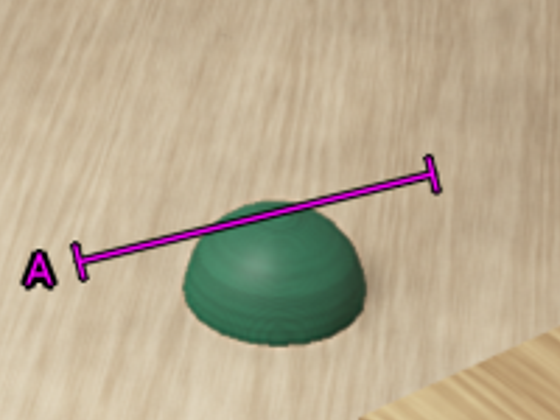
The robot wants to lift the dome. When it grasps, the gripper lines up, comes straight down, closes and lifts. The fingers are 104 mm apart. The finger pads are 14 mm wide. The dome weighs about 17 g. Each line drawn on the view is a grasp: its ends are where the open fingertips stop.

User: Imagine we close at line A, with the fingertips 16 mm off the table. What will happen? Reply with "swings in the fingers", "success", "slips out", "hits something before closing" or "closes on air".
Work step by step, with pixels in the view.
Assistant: Open fingertips: (79, 261) and (432, 174)
Way in: clear.
The fingers overlap it by 8 mm from their tips.
They meet a corner or a slope.
That's too steep for friction to hold.
Answer: slips out
